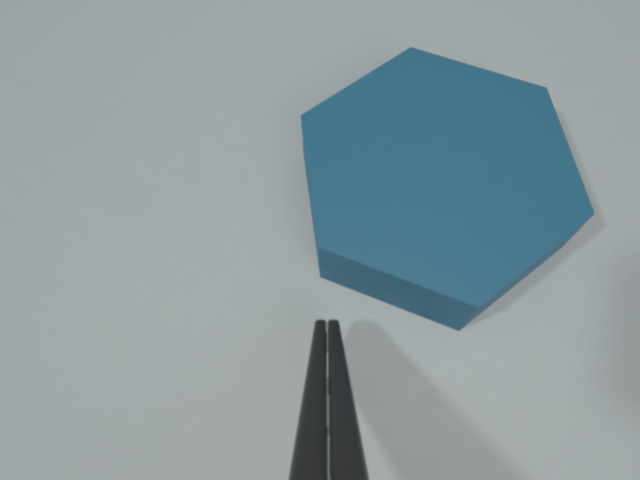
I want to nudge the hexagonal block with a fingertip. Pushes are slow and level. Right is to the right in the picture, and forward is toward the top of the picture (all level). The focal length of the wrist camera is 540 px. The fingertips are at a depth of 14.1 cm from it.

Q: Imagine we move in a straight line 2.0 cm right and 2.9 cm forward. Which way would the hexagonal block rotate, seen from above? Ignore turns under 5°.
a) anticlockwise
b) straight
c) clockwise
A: b

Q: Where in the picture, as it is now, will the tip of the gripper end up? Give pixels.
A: (396, 238)

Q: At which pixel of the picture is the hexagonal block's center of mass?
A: (433, 182)

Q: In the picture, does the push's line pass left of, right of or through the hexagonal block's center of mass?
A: Through it

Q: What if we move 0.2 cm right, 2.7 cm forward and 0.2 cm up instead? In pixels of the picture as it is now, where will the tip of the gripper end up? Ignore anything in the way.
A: (335, 241)
